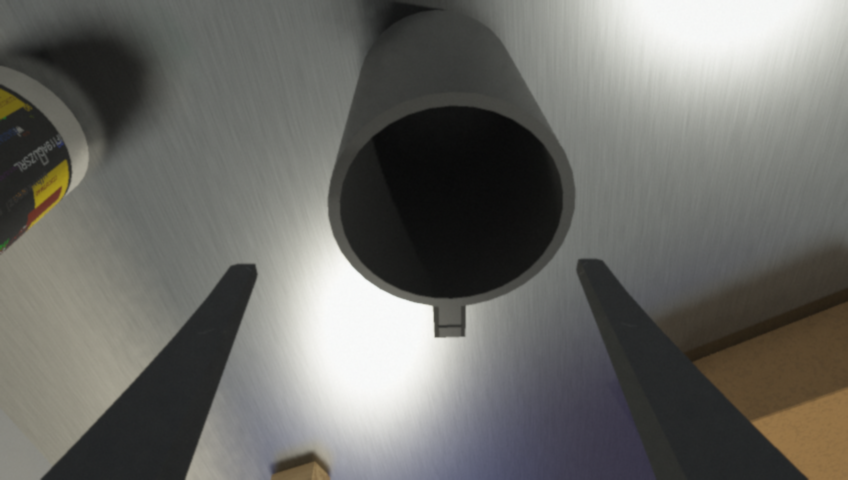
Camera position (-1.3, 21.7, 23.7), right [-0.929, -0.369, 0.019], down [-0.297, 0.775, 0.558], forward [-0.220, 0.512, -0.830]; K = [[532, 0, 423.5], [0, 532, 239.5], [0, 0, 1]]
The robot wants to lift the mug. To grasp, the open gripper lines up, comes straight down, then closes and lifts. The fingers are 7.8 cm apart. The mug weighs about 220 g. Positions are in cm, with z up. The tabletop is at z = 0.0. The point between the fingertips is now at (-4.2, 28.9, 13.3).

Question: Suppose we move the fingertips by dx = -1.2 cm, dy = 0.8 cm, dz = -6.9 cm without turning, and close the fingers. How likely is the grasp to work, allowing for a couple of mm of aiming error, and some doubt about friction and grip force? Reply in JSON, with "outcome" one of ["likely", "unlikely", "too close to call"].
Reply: {"outcome": "likely"}

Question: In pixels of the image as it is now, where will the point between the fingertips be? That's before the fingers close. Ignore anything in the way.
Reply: (440, 178)

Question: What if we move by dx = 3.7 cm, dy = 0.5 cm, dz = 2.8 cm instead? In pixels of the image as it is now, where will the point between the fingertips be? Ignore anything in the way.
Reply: (229, 318)

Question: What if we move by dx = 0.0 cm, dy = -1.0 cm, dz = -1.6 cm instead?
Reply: (430, 200)
